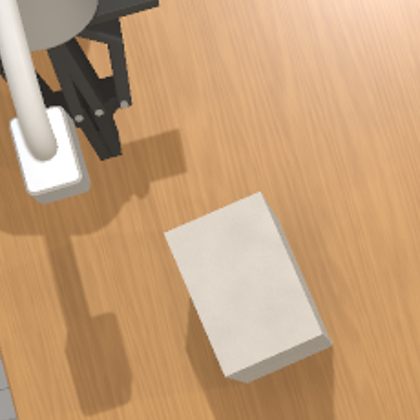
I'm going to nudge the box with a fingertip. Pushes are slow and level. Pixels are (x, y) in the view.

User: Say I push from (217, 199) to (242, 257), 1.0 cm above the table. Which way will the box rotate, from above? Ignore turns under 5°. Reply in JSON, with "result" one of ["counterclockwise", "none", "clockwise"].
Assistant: {"result": "none"}
